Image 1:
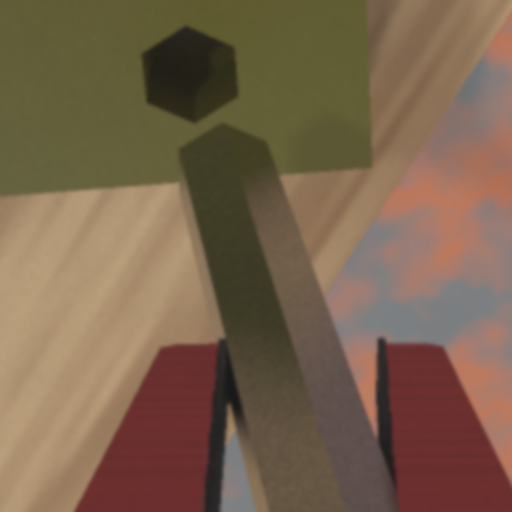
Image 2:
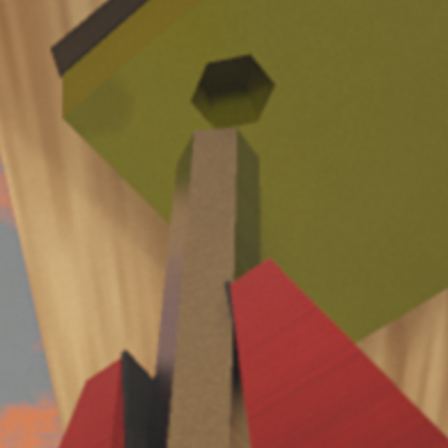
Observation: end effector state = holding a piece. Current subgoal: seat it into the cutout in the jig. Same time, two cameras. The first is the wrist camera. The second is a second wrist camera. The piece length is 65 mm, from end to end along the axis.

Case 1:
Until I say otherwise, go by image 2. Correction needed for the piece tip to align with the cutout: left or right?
Right
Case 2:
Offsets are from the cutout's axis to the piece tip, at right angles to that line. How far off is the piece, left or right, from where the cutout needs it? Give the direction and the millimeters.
4.5 mm left
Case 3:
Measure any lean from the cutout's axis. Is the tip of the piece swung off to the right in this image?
Yes.
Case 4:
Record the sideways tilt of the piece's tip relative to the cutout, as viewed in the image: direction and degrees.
Right, 8°
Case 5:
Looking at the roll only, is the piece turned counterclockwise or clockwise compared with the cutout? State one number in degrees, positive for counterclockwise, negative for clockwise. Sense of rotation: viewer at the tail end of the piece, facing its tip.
-3
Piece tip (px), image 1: (222, 166)
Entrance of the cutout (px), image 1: (190, 75)
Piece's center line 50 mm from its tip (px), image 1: (310, 458)
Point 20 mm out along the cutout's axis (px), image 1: (188, 142)
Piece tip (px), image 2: (218, 160)
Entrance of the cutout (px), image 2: (232, 93)
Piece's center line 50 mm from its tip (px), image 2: (205, 418)
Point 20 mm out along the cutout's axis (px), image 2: (251, 157)
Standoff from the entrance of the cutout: 0.0205 m
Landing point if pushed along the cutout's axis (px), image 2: (202, 94)
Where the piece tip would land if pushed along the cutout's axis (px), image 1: (221, 95)
